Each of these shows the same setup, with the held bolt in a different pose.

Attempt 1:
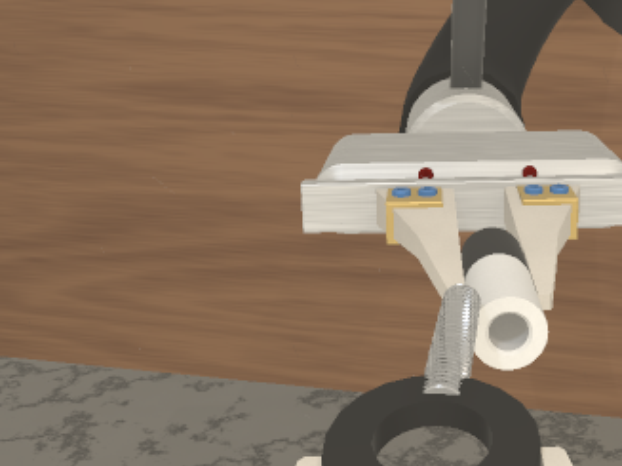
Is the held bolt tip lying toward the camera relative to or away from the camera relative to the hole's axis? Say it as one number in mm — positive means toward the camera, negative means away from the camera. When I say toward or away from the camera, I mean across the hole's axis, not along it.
9.6
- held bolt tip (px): [461, 300]
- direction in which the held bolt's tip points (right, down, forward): [0.08, -0.31, 0.95]

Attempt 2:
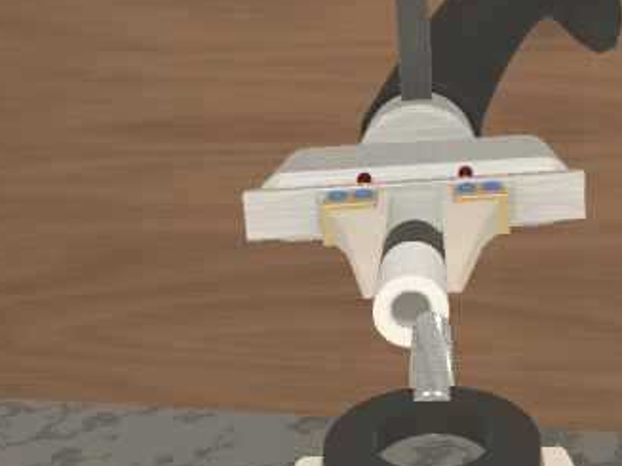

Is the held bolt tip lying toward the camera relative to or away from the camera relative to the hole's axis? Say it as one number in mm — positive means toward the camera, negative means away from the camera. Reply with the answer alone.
-0.5
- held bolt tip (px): [431, 329]
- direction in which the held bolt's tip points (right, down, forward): [-0.06, -0.17, 0.98]

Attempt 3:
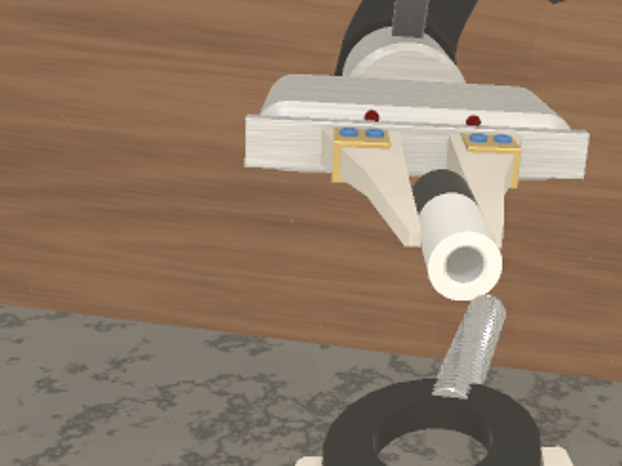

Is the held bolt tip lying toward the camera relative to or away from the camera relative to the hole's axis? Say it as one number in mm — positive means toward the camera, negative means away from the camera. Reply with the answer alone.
-4.8
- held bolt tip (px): [486, 311]
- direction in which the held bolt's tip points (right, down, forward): [0.19, -0.26, 0.95]

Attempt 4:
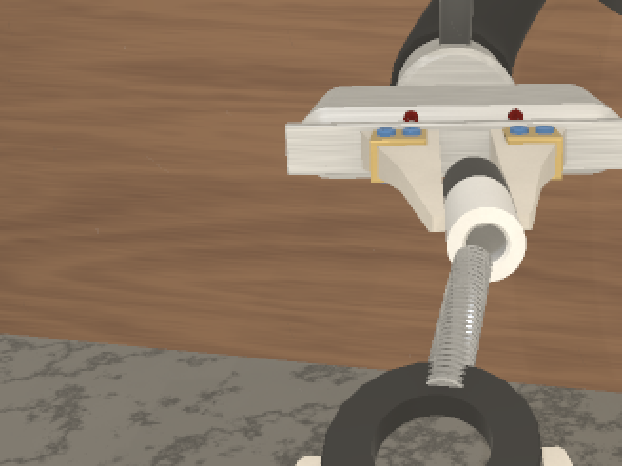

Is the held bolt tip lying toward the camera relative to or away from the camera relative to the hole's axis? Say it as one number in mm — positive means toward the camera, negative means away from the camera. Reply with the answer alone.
-0.1
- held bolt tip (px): [473, 260]
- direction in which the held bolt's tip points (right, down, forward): [0.13, -0.50, 0.85]

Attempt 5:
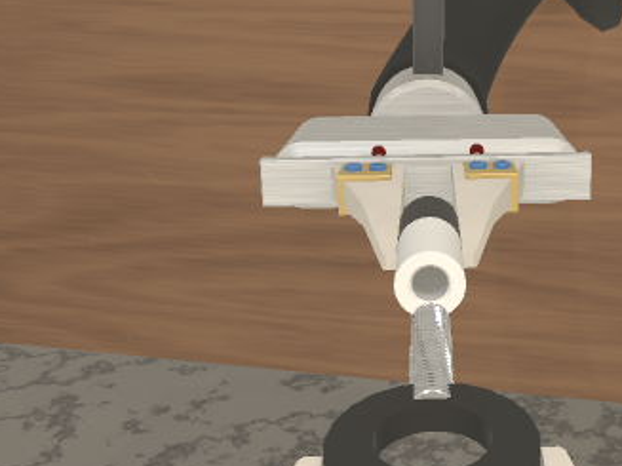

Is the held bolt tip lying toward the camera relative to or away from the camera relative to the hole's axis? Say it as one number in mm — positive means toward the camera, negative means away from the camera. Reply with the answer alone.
0.0
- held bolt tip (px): [430, 319]
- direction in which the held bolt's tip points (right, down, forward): [-0.07, -0.21, 0.98]

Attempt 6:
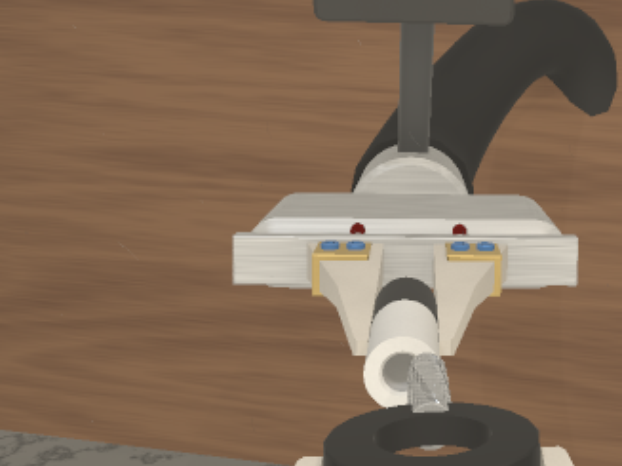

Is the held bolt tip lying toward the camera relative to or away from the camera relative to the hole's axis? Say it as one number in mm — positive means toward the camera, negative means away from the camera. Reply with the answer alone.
2.3
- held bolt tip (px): [426, 371]
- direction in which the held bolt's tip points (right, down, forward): [-0.08, 0.03, 1.00]

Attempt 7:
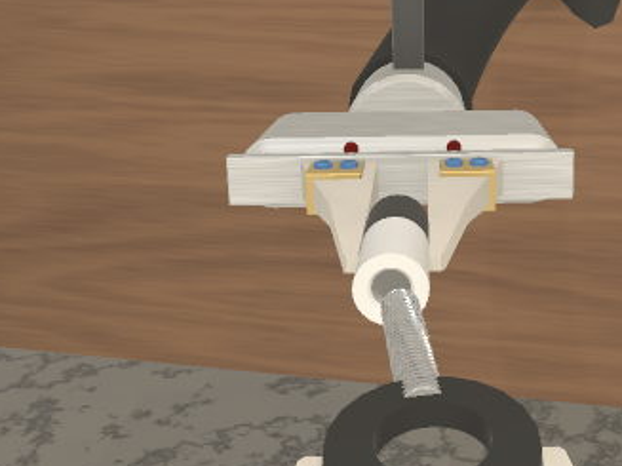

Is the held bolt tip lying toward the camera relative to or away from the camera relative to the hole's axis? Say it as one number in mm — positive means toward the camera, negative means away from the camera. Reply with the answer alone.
0.3
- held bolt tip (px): [399, 305]
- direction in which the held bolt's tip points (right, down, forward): [-0.20, -0.29, 0.94]

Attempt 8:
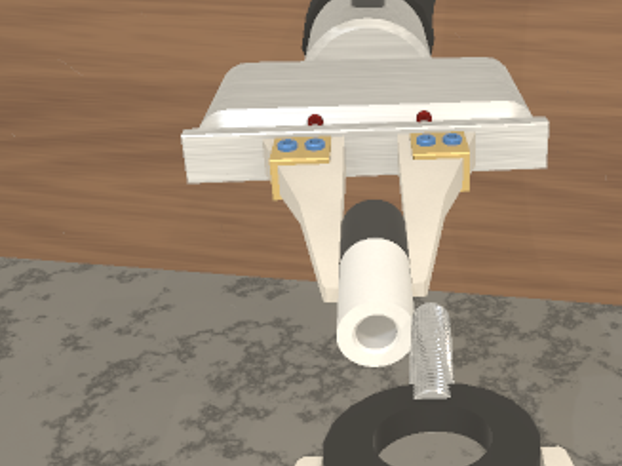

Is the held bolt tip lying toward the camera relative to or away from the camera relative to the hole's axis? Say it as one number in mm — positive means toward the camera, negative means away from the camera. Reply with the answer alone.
2.9
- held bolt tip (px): [430, 319]
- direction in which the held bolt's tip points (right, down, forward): [-0.07, -0.21, 0.98]
